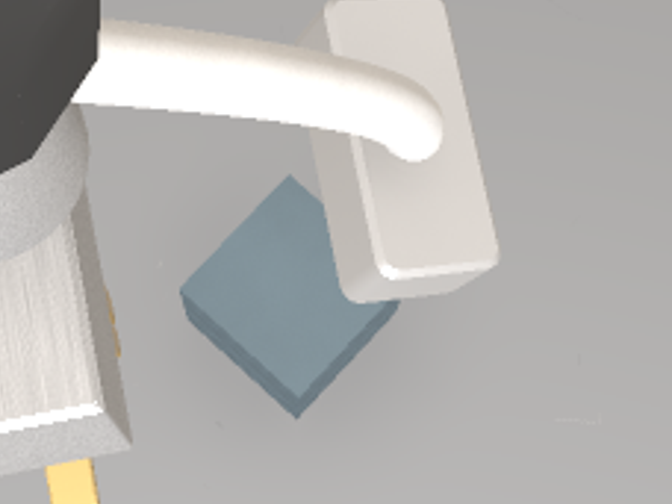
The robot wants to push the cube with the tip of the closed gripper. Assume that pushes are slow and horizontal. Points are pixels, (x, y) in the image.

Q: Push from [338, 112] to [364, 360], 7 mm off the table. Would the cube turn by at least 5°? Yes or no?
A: Yes
